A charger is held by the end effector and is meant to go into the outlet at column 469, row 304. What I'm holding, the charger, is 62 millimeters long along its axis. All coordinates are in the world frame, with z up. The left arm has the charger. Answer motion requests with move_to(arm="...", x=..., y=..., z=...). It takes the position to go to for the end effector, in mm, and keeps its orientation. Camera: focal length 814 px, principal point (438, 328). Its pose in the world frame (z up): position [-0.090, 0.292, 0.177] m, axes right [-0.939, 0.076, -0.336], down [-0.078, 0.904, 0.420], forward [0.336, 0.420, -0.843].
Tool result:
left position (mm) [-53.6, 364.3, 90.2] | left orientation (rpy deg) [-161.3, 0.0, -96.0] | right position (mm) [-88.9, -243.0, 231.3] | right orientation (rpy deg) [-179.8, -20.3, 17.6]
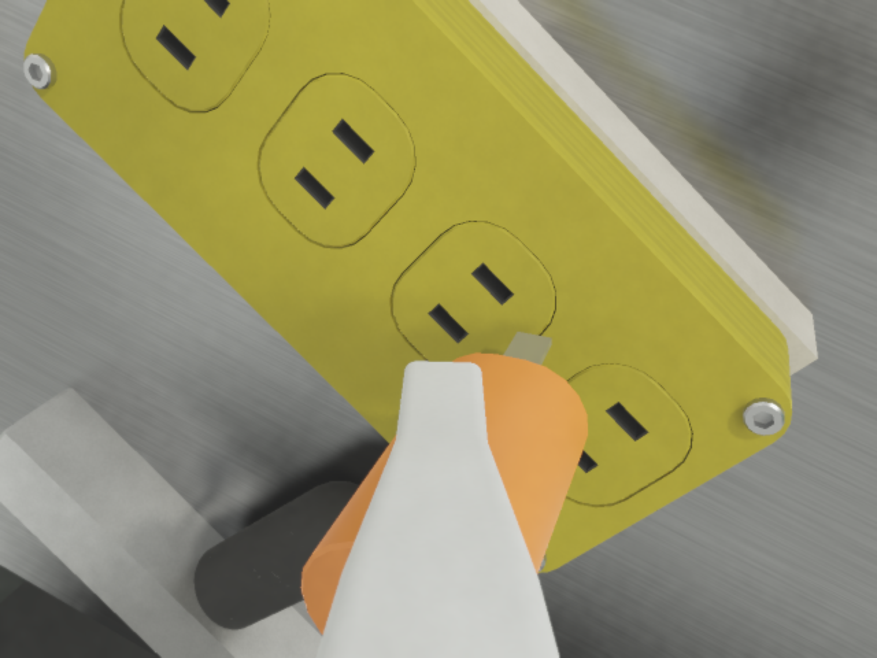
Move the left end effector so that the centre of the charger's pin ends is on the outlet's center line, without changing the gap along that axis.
move_to(arm="left", x=-40.8, y=354.7, z=90.2)
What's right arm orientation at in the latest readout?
[-179.8, -20.3, 17.6]
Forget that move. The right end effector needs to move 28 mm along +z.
move_to(arm="right", x=-88.9, y=-243.0, z=259.3)
